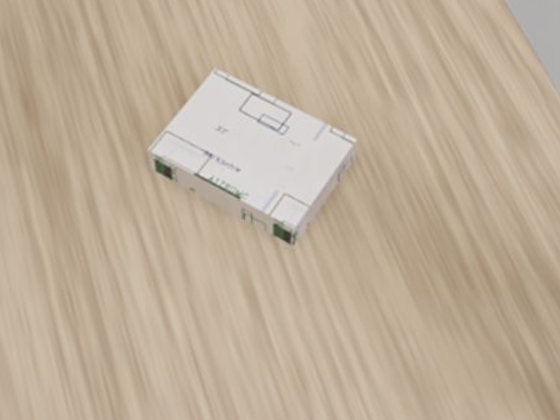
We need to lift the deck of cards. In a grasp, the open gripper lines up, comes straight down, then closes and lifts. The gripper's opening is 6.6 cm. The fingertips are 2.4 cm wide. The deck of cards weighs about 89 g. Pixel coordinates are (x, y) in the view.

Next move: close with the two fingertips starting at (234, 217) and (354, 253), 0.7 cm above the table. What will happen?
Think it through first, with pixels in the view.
Way in: a finger hits the deck of cards at (236, 197).
Answer: A finger hits the deck of cards on the way in.
